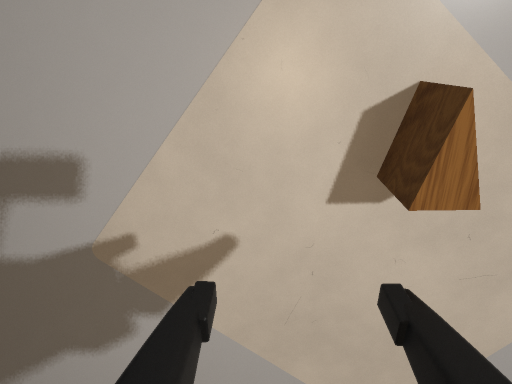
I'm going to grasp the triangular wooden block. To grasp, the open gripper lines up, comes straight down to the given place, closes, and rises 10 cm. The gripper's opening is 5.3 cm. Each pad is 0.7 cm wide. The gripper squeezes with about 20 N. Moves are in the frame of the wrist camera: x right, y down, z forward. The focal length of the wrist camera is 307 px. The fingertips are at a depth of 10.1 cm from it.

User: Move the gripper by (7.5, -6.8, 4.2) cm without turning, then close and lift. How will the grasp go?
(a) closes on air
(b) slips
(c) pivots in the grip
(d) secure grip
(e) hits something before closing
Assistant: d
